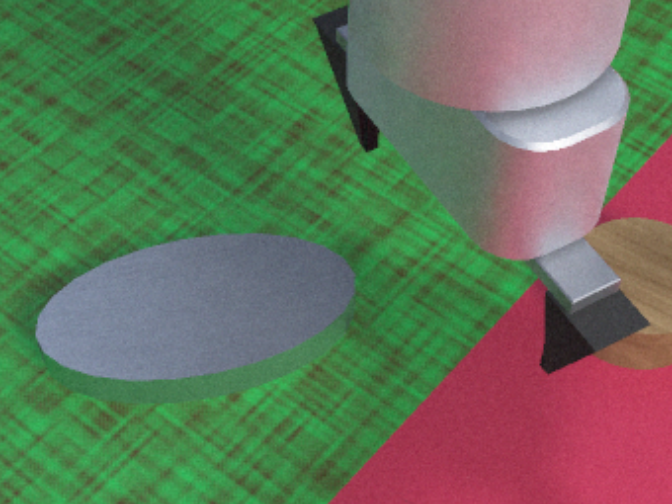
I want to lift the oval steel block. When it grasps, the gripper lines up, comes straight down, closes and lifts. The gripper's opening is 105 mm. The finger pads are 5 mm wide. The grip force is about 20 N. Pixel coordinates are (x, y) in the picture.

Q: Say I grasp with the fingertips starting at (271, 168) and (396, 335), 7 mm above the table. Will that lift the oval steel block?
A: No.
